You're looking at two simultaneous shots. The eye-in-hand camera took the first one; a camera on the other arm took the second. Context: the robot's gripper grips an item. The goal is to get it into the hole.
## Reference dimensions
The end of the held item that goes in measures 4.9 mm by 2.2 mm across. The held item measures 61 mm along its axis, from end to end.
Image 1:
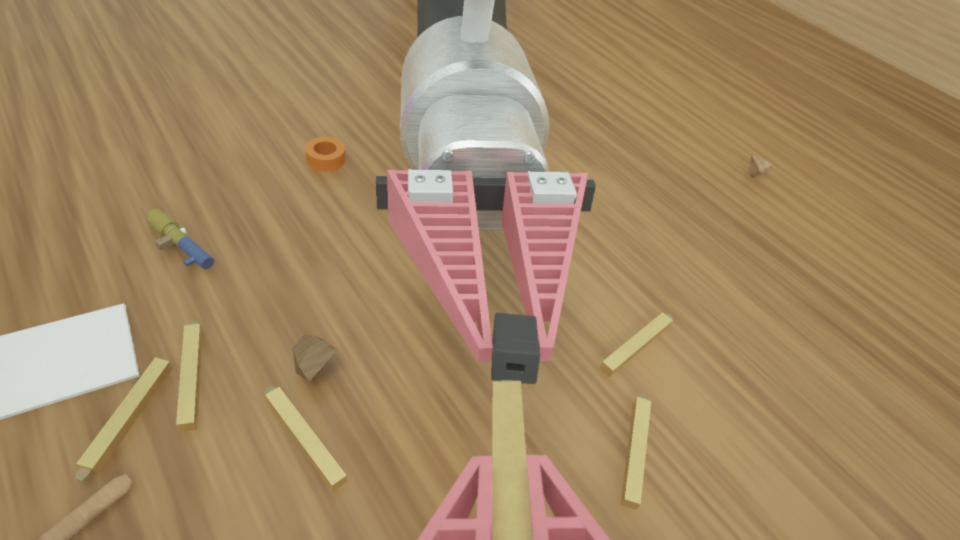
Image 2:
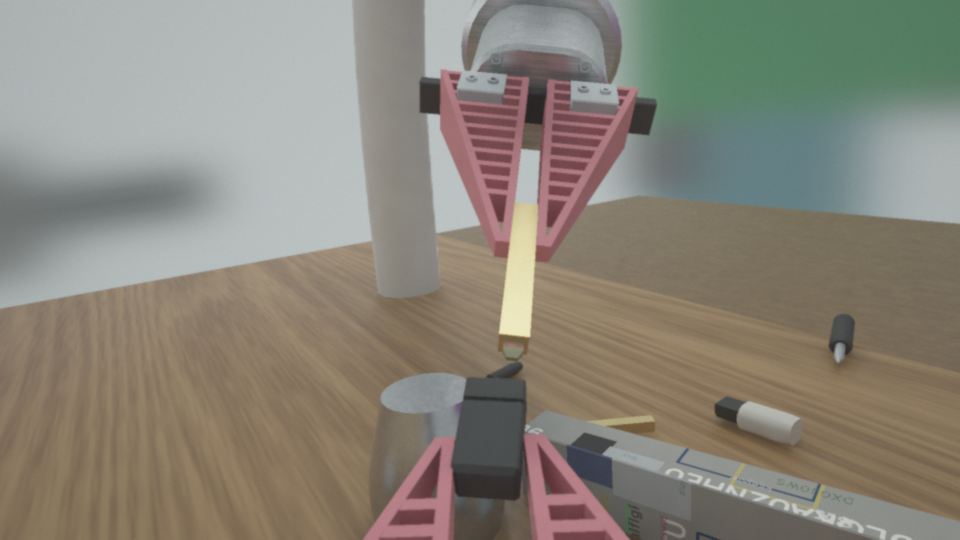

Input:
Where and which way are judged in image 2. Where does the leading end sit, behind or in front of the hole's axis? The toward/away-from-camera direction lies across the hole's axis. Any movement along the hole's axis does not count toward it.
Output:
In front
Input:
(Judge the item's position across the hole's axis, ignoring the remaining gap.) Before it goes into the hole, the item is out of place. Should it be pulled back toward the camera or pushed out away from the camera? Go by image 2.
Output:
Pushed out
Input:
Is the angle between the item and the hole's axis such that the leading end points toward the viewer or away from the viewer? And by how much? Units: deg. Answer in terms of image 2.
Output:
3° away
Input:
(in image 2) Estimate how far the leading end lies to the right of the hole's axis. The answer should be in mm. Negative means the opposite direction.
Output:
2.4
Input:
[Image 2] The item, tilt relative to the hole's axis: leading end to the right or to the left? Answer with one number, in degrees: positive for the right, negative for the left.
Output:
1
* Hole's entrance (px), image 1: [515, 367]
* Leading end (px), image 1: [506, 382]
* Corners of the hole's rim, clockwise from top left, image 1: [506, 363], [524, 365], [523, 372], [505, 370]
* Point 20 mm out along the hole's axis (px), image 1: [516, 410]
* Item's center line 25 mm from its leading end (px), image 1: [508, 439]
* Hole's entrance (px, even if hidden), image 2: [497, 392]
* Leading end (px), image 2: [511, 359]
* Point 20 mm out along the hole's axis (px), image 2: [505, 332]
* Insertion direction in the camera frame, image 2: [-0.13, 0.61, -0.79]
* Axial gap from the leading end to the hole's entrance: 9.6 mm
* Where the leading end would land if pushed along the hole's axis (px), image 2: [508, 389]
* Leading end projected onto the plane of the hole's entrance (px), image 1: [506, 363]
